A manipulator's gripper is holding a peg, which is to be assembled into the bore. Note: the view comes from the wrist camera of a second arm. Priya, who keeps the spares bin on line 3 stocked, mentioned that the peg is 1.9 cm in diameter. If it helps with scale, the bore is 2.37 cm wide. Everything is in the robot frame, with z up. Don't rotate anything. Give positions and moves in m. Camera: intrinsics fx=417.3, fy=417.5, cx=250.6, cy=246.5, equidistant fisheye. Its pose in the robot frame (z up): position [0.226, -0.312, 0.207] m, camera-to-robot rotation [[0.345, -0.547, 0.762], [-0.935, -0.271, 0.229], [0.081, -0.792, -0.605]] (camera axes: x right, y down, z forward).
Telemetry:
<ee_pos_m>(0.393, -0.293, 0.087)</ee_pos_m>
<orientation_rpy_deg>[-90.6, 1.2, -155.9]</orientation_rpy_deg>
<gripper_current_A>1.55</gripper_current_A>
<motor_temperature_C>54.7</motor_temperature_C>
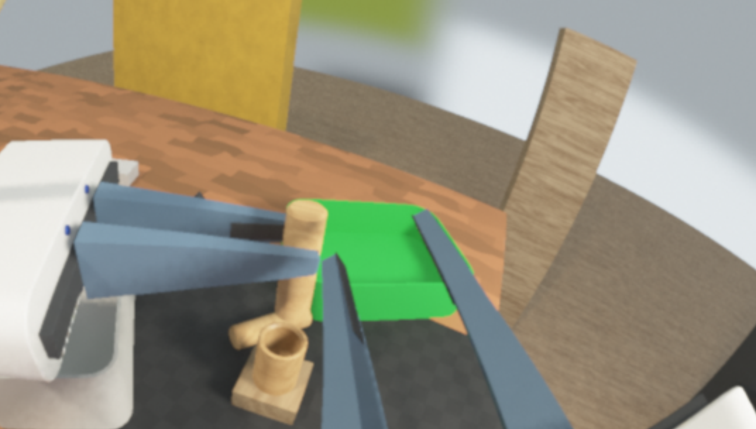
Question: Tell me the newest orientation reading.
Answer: [-90.6, 1.2, -155.9]
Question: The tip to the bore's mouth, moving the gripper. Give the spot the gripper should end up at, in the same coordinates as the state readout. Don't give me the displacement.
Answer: (0.399, -0.290, 0.055)
